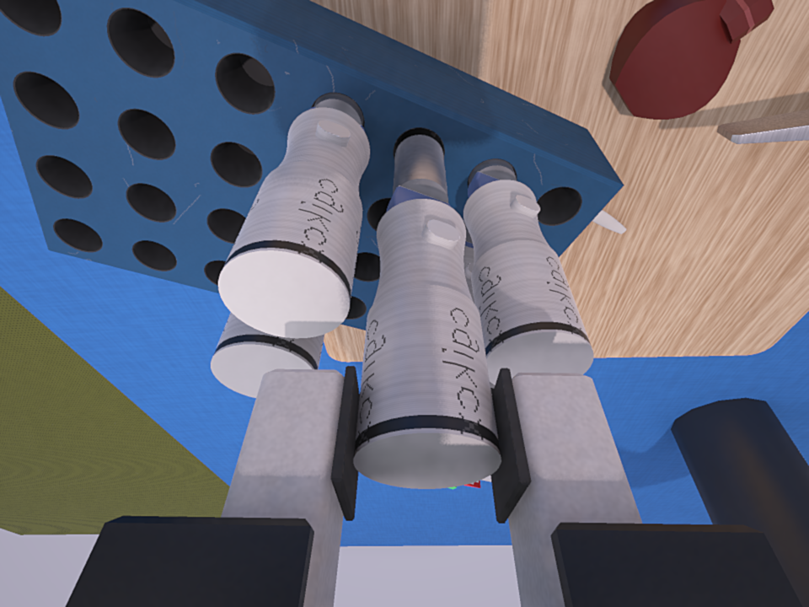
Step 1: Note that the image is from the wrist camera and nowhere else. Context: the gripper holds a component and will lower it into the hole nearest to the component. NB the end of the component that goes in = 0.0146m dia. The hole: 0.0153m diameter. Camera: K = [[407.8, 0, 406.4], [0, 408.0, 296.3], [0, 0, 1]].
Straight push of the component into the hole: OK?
Yes. It's lined up and straight, so slide it straight in.
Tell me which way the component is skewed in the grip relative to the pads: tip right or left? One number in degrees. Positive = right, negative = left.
-0.2
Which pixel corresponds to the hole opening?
[418, 152]
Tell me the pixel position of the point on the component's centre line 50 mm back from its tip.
[422, 272]
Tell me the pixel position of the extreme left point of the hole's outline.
[394, 153]
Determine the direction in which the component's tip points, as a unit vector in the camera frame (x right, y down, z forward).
[0.01, -0.73, 0.68]
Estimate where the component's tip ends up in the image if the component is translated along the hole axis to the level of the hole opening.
[419, 152]
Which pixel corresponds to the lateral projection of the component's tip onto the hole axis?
[419, 157]
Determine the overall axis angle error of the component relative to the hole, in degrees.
0.4 degrees
